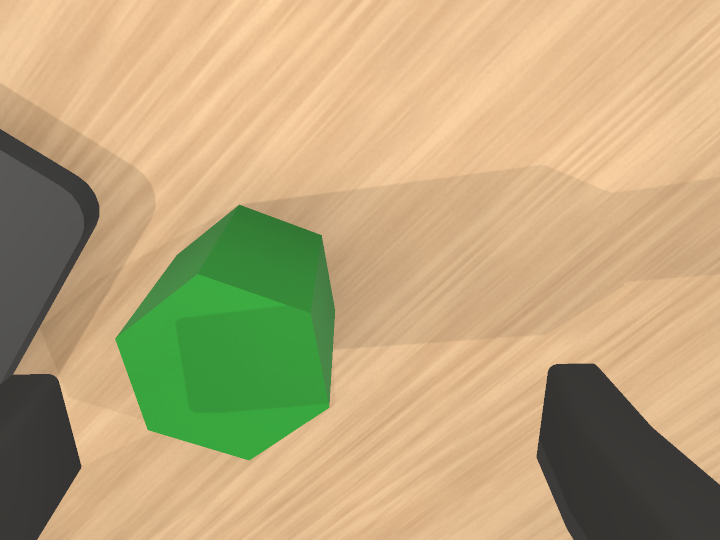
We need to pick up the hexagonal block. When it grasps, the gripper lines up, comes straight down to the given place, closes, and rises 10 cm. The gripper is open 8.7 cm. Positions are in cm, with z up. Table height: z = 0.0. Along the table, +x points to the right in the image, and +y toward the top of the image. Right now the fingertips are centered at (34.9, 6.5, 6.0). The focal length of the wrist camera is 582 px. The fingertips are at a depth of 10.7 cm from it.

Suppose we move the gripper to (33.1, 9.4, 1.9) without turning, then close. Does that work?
No.
